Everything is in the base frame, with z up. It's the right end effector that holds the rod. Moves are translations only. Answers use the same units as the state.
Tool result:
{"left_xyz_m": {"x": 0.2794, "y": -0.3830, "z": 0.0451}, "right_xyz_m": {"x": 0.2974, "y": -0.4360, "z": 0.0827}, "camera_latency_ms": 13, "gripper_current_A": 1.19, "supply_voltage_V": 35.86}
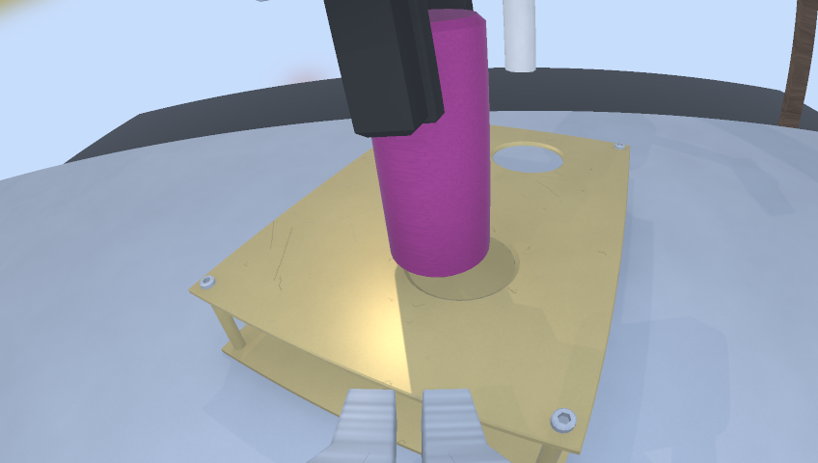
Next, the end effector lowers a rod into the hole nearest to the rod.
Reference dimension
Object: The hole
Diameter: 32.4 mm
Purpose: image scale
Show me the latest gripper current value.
1.19 A
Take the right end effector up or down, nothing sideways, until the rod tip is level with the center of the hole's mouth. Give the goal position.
{"x": 0.2974, "y": -0.4360, "z": 0.0781}
